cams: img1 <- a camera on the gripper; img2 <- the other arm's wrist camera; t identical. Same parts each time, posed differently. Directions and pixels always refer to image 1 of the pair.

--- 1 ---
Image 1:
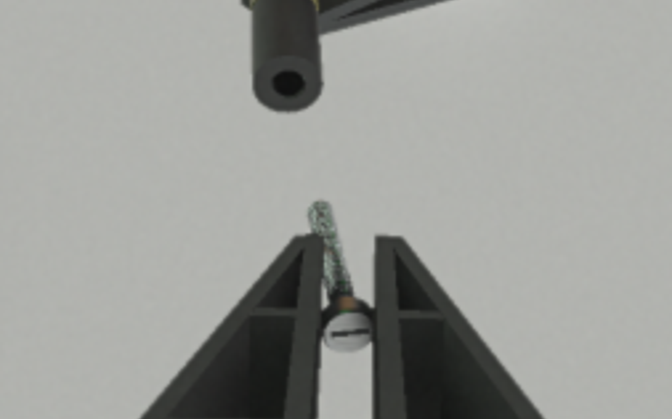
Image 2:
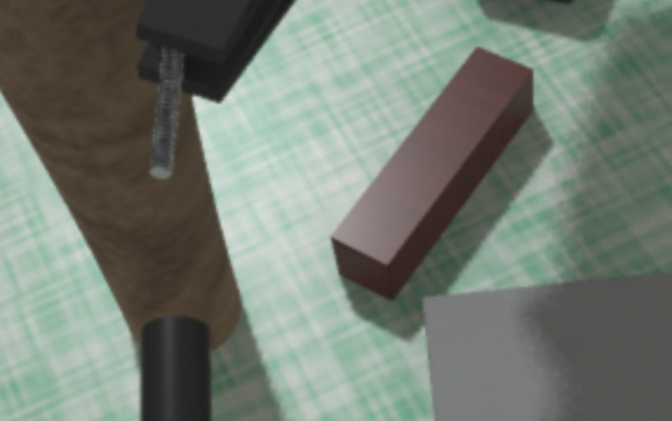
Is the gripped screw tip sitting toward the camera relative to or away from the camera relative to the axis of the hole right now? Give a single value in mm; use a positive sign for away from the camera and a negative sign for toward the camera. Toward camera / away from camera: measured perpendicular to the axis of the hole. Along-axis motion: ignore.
1.9
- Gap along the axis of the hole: 21.3 mm

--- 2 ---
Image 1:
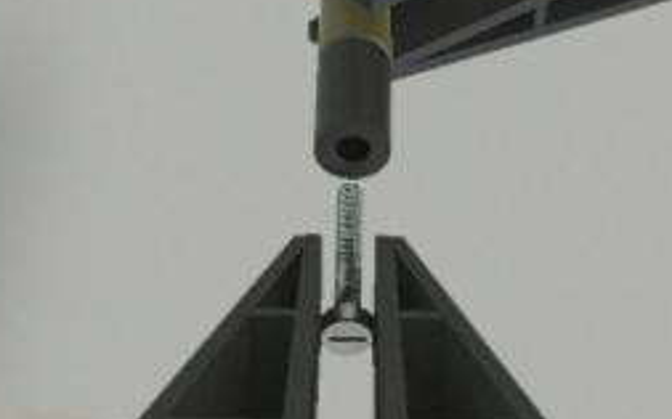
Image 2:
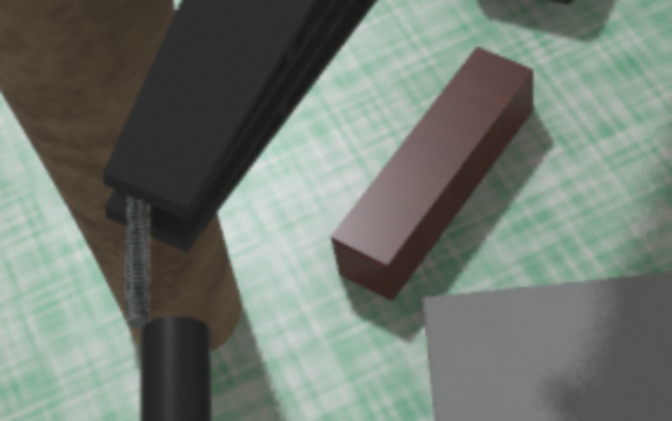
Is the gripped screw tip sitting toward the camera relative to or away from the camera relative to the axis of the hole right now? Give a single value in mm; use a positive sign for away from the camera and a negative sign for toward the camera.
4.8
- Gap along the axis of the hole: 1.3 mm

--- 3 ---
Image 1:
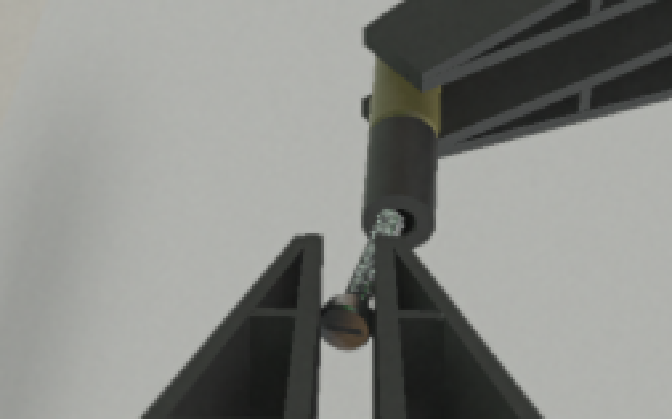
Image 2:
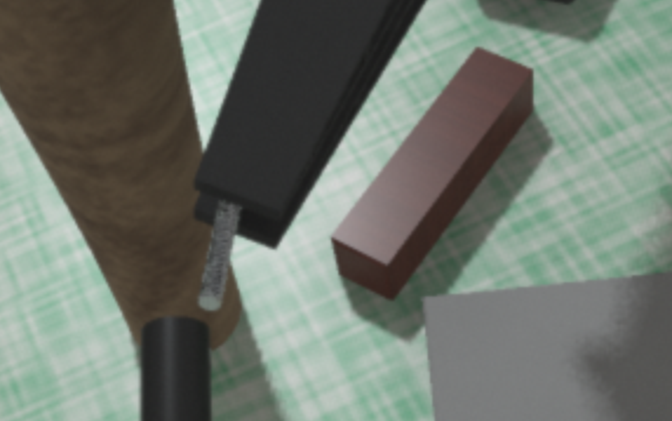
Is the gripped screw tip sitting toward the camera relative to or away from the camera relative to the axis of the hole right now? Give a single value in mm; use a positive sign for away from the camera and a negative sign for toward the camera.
-4.3
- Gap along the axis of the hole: 4.4 mm

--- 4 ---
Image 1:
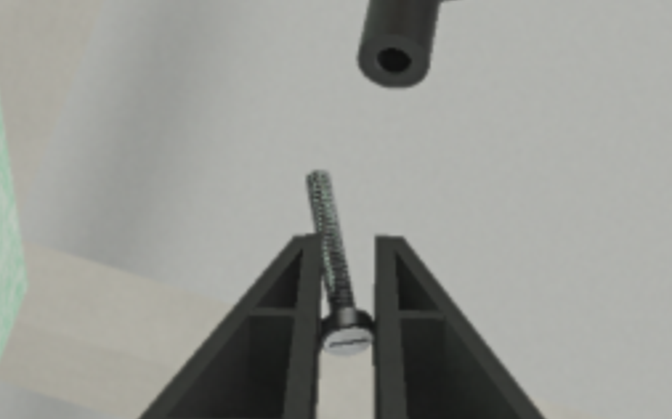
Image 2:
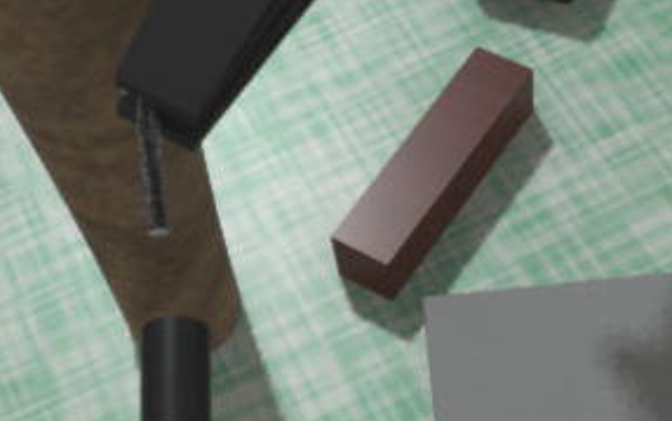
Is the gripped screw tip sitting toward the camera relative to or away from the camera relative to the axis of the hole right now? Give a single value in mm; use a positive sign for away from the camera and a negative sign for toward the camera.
2.9
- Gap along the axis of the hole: 17.8 mm

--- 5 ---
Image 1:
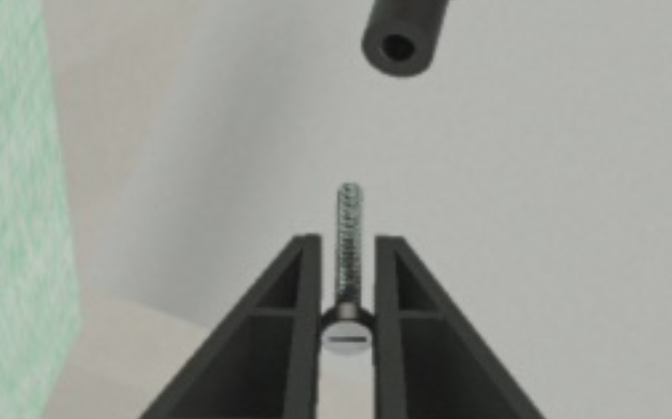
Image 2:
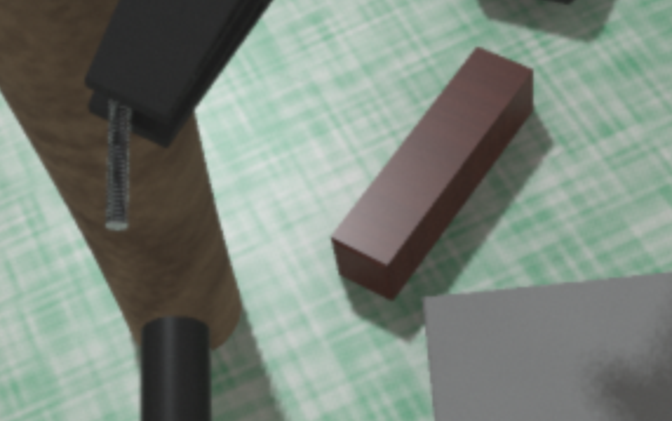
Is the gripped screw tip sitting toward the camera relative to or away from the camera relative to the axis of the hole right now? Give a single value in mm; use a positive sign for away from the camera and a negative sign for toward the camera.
7.8
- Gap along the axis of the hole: 16.4 mm
